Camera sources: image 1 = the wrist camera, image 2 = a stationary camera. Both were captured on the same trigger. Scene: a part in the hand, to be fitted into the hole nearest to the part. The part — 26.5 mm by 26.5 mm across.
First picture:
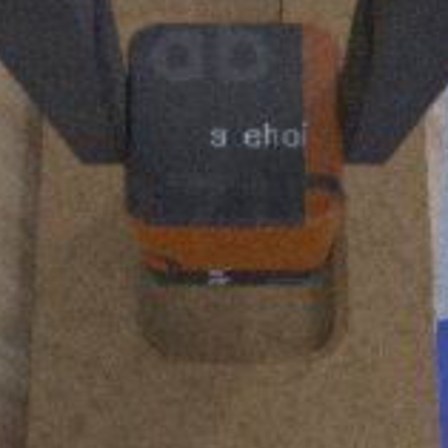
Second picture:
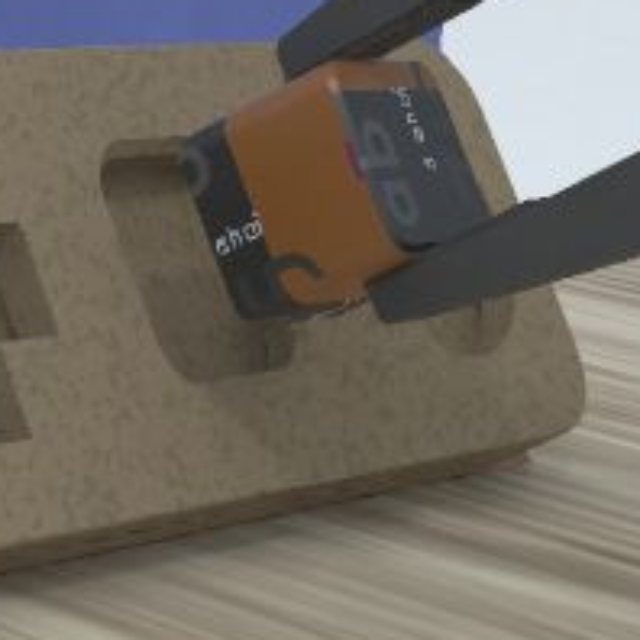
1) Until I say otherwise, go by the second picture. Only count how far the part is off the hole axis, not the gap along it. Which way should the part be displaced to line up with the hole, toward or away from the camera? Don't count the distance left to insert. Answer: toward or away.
away
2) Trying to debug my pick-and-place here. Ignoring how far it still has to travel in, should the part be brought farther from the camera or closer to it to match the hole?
Farther
